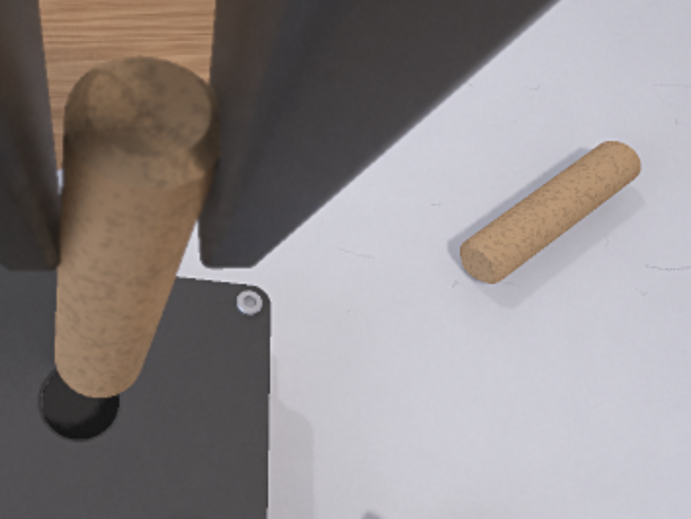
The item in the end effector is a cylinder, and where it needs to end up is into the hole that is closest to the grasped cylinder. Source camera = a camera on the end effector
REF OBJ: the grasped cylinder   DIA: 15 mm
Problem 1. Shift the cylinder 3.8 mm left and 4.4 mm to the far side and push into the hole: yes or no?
No. Swing the cylinder's upper end 4° left, pivoting on its bottom. Then make that move, and guide it straight in.
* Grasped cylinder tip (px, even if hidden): (98, 357)
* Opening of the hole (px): (80, 399)
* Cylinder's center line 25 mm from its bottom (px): (110, 299)
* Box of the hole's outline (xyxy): [41, 362, 119, 439]
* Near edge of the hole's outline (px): (81, 439)
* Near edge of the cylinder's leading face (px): (100, 389)
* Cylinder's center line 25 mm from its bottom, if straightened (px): (98, 296)
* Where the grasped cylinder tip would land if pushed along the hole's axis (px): (98, 418)
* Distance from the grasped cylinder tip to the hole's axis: 5.8 mm
